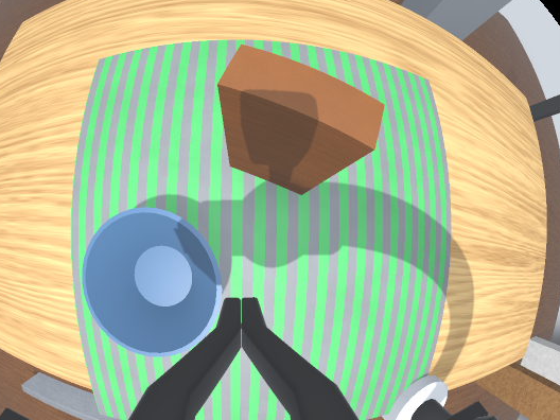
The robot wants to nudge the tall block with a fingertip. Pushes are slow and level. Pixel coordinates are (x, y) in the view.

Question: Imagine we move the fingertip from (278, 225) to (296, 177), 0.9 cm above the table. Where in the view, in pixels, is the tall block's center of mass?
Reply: (283, 141)

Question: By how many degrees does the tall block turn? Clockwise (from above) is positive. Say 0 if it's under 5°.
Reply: -23
